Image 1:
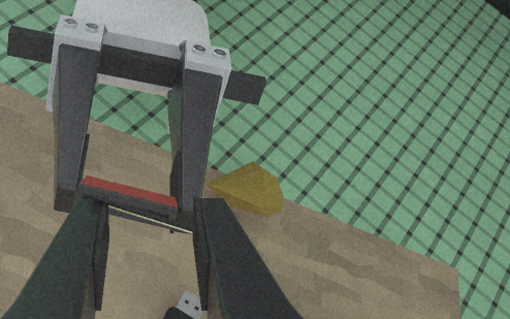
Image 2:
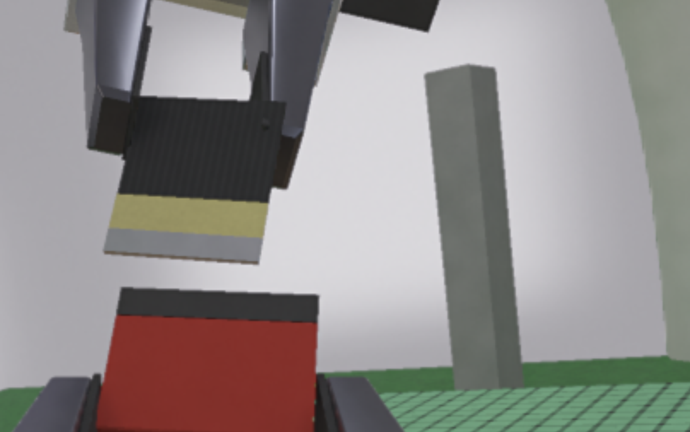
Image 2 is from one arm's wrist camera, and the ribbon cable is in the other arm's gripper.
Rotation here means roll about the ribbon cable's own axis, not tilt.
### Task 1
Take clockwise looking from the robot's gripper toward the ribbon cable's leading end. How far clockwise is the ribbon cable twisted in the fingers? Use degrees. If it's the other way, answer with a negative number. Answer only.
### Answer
18
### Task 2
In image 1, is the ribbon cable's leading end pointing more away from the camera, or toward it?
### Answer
Away
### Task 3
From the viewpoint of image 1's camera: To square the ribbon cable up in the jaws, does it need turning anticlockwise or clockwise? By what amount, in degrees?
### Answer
Anticlockwise, 18°
